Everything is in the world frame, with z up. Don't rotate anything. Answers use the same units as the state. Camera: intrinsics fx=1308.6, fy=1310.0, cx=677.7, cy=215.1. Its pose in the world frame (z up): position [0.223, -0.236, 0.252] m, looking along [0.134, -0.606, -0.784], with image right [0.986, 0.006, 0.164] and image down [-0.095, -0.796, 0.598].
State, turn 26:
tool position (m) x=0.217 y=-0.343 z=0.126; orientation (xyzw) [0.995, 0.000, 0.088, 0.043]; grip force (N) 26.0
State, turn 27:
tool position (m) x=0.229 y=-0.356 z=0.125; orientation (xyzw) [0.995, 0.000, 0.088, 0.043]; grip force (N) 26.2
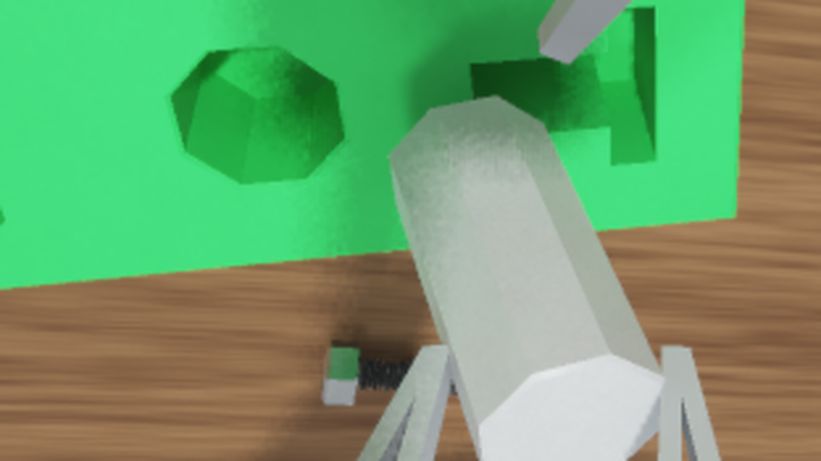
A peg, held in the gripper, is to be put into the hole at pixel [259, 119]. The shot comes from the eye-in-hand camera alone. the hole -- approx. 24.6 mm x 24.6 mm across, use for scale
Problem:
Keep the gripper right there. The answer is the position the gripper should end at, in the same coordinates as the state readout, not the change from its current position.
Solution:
x=0.229 y=-0.356 z=0.125

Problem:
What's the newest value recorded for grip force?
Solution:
26.2 N

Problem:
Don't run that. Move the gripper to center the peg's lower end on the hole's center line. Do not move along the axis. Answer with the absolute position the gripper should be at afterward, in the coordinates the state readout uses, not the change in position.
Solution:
x=0.198 y=-0.352 z=0.125
